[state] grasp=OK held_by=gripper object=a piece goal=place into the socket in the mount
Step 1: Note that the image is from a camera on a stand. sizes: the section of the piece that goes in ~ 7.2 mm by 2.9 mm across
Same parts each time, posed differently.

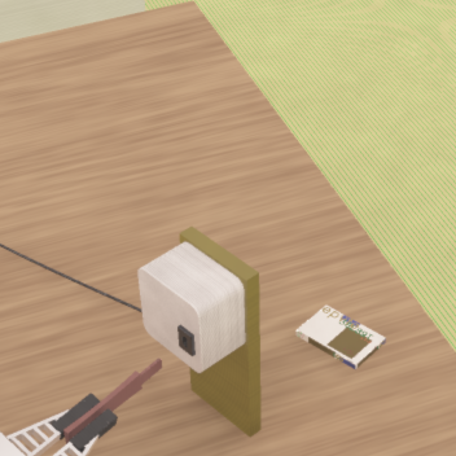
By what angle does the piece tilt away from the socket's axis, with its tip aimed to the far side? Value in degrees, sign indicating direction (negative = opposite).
5
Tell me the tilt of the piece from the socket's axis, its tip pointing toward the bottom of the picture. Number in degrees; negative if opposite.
-6
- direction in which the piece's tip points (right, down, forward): [0.65, -0.57, 0.50]

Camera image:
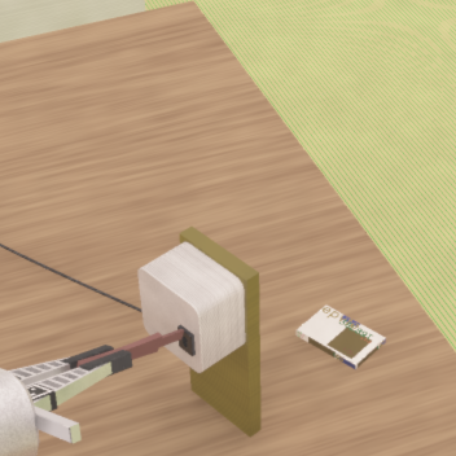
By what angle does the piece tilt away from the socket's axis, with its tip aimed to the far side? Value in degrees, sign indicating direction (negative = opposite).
12
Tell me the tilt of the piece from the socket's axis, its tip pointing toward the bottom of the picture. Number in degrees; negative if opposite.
10
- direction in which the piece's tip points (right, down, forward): [0.72, -0.30, 0.62]

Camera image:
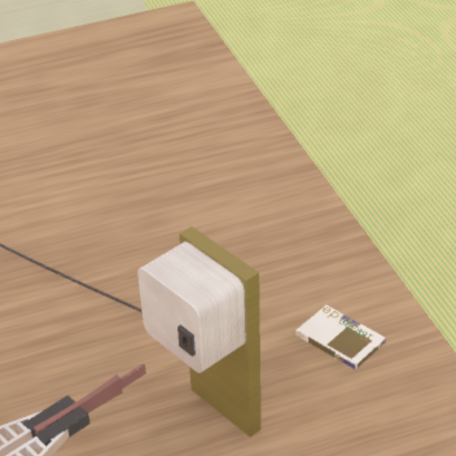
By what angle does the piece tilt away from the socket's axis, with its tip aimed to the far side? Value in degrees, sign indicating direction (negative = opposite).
0
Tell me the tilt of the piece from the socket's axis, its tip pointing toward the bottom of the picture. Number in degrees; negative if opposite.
0
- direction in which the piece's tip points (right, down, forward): [0.74, -0.50, 0.44]

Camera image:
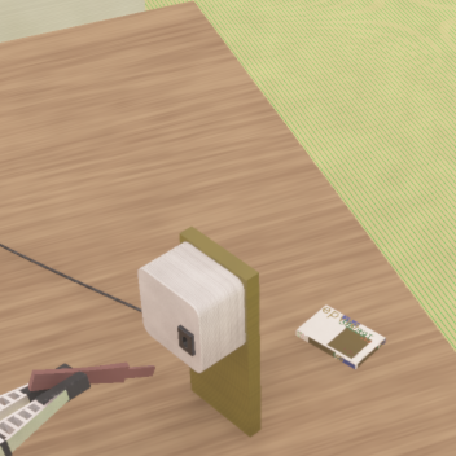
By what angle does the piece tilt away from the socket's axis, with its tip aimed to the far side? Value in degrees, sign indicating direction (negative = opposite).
8
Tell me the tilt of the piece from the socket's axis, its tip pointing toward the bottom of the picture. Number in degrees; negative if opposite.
24
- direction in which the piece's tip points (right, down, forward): [0.85, -0.08, 0.53]

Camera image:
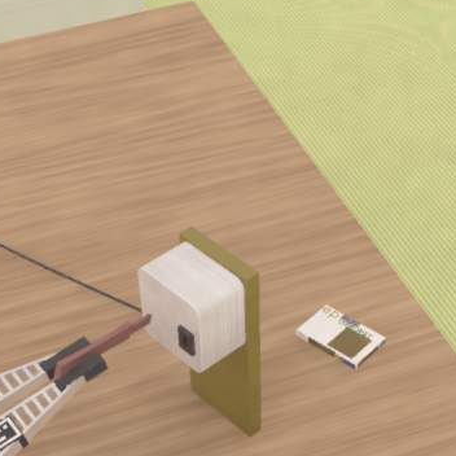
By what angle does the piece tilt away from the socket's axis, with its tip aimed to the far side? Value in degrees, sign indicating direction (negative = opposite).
13
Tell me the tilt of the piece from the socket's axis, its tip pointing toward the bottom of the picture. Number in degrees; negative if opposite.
1
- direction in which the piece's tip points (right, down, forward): [0.64, -0.44, 0.63]
